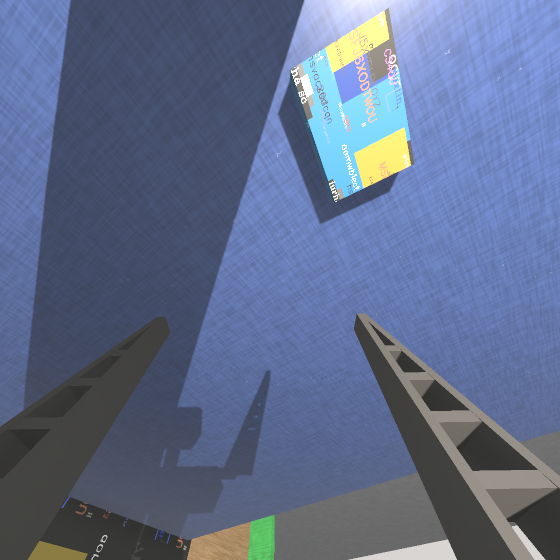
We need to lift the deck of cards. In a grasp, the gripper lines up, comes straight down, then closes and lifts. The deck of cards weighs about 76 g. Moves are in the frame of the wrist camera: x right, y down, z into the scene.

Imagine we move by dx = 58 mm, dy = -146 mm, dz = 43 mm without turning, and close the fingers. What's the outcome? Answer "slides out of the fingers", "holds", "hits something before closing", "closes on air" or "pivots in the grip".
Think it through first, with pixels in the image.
Open fingertips: [281, 107] and [414, 105]
Their height above the table: 7 mm
Way in: clear.
The fingers overlap it by 10 mm from their tips.
Width at the pads: 73 mm
Once gripped, the pads press on it about 25° from head-on.
Weight: about 76 g
Center of mass: [353, 123], 12 mm horizontally from the middle of where it's gripped
The pads can hold that.
Answer: holds

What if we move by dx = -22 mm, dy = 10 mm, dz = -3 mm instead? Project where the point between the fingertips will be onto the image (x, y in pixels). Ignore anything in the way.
[216, 344]

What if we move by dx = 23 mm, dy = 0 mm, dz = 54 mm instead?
[297, 308]
